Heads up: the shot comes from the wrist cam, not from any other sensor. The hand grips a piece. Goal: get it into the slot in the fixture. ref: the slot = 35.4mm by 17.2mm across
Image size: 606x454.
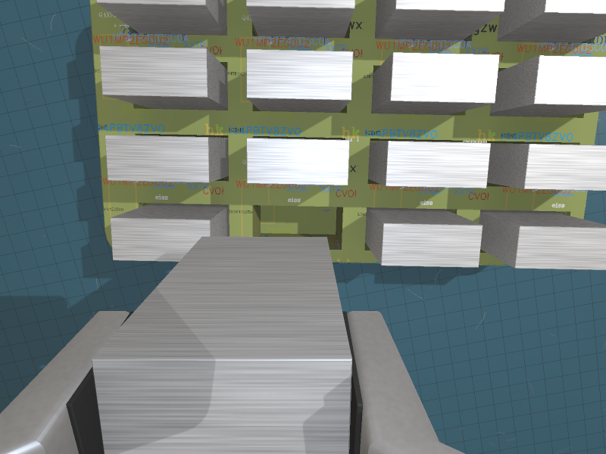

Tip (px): (265, 262)
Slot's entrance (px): (297, 227)
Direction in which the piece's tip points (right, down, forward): [0.00, -0.24, 0.97]
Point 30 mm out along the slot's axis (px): (296, 244)
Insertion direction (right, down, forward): [0.00, -0.18, 0.98]
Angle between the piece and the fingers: 7°

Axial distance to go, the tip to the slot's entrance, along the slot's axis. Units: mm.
Hard to tell from nearly end-on: about 44 to 61 mm. A look from the side would settle it.
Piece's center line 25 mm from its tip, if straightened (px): (254, 294)
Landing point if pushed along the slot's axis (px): (277, 225)

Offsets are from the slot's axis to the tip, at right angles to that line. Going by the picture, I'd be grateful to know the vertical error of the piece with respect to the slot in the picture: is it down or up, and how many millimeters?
Up, 0.8 mm

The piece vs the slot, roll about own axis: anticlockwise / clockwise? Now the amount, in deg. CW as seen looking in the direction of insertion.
1° anticlockwise

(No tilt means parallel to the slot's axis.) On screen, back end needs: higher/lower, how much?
Higher, 3°

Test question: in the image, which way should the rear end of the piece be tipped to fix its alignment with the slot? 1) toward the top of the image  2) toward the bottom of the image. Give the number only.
1
